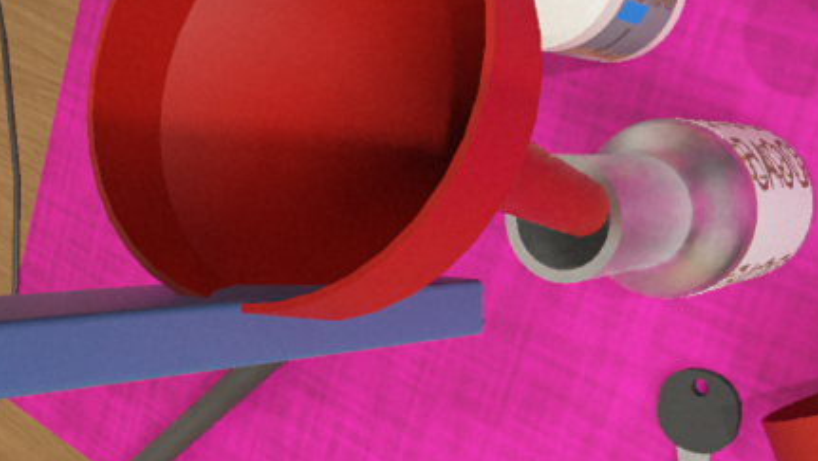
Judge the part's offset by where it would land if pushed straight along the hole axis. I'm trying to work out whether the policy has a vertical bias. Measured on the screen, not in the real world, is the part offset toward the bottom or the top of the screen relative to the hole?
Top
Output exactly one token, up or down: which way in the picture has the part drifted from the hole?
up
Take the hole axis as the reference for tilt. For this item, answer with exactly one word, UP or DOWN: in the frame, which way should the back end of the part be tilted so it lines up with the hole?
DOWN
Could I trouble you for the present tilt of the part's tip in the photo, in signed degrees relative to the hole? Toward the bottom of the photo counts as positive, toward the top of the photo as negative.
+11°
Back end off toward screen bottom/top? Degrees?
Toward screen top, 11°
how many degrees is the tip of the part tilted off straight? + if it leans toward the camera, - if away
-5°
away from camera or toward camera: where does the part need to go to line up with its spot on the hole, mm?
away from camera, 4.0 mm
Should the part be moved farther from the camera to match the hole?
Yes
